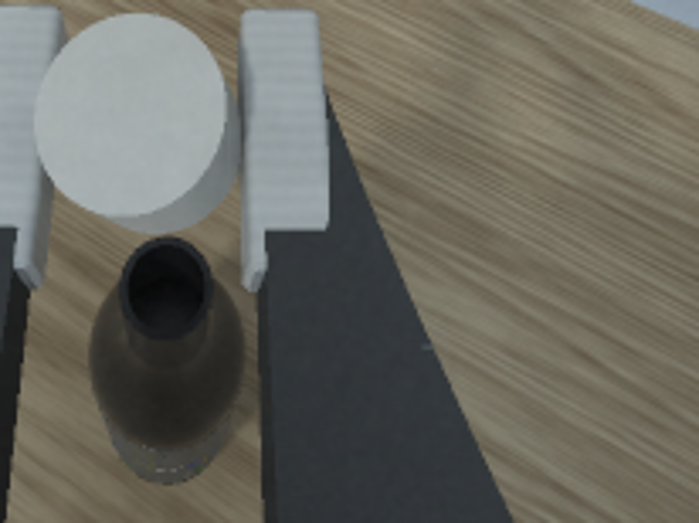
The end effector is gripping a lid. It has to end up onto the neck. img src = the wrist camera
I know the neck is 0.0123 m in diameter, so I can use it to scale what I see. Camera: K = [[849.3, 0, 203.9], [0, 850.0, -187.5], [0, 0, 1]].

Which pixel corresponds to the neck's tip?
[166, 286]
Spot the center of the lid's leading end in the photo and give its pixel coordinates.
[160, 140]
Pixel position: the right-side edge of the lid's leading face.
[244, 138]
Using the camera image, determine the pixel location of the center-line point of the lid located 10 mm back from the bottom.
[136, 116]
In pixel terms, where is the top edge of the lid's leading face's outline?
[160, 55]
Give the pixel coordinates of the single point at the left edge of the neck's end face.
[118, 286]
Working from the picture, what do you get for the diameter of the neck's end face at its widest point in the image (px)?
106 px
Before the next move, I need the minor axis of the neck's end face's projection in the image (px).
94 px
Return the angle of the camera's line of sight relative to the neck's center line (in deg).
14°
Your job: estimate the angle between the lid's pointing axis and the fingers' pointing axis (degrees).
83°
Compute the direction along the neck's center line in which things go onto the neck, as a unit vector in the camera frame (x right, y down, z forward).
[-0.03, 0.68, 0.73]
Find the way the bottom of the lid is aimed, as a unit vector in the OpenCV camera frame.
[0.15, 0.52, 0.84]
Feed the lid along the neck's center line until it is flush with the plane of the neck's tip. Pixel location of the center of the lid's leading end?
[163, 273]
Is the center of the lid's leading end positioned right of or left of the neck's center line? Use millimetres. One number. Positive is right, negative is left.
0
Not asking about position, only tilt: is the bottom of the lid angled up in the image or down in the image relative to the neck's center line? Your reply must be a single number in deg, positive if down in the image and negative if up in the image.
-11
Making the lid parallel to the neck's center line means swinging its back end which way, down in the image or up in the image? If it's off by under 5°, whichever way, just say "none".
up
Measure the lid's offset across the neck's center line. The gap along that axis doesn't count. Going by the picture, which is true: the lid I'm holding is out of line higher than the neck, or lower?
higher
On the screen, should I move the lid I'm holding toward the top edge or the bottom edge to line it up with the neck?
bottom
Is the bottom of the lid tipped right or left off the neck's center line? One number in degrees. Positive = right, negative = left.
10
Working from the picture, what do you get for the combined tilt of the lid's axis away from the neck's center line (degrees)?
15°
